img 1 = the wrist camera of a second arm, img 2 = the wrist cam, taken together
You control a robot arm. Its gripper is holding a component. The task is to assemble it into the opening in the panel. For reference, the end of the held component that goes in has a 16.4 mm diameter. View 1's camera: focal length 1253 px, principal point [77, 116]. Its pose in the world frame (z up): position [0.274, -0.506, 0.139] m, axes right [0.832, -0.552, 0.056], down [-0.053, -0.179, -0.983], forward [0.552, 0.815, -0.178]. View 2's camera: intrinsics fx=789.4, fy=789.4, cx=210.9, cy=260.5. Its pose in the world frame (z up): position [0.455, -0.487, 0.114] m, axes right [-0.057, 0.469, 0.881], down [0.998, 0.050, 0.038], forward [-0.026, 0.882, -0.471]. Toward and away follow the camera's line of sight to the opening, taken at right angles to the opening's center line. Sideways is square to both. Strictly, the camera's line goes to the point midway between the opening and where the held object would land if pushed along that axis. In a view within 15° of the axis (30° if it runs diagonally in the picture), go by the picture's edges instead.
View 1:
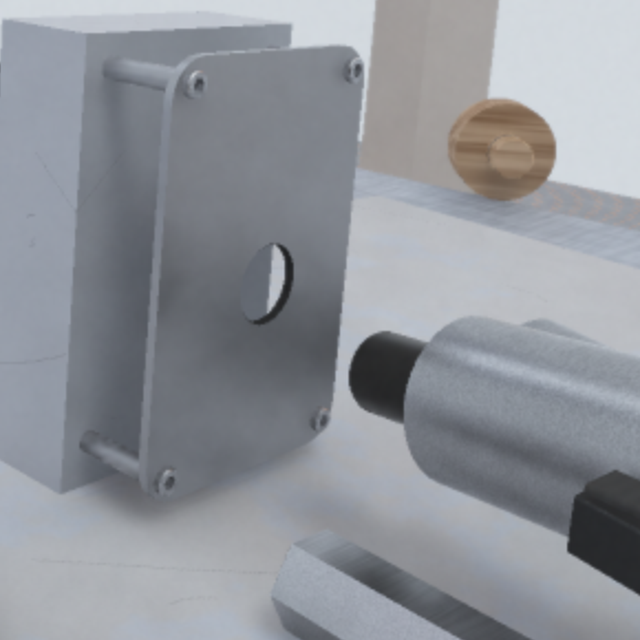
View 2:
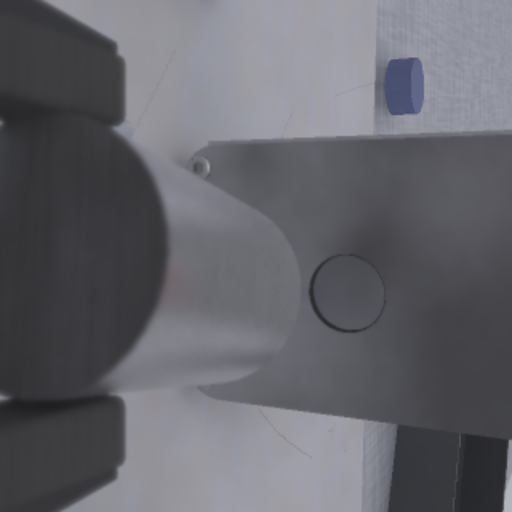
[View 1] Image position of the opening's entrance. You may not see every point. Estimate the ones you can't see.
[267, 284]
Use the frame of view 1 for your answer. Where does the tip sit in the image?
[378, 371]
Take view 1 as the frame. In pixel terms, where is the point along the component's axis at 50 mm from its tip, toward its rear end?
[594, 443]
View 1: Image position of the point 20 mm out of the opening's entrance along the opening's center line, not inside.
[344, 310]
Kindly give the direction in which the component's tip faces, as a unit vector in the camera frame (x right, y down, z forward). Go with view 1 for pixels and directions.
[-0.50, -0.06, 0.86]
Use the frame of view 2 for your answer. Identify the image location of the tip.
[252, 299]
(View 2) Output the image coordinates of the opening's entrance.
[346, 293]
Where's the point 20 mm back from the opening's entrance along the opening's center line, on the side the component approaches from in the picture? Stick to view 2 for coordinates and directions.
[314, 307]
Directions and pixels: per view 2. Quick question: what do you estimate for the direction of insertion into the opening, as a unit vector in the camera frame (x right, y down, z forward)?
[0.47, -0.11, 0.87]
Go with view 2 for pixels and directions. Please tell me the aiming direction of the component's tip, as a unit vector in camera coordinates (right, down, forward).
[0.35, 0.11, 0.93]
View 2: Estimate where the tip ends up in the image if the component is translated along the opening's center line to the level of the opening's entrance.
[309, 279]
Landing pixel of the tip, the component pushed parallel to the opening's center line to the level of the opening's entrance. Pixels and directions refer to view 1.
[255, 325]
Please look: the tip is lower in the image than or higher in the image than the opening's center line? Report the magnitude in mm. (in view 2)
higher, 6 mm
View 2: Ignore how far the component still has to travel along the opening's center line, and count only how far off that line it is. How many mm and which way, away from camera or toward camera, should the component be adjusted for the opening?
7 mm toward the camera.
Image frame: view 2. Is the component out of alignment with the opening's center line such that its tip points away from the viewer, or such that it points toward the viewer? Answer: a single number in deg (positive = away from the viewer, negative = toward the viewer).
12
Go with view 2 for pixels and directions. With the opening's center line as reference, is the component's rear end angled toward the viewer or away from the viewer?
toward
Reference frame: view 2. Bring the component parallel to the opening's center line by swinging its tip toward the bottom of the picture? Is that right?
no
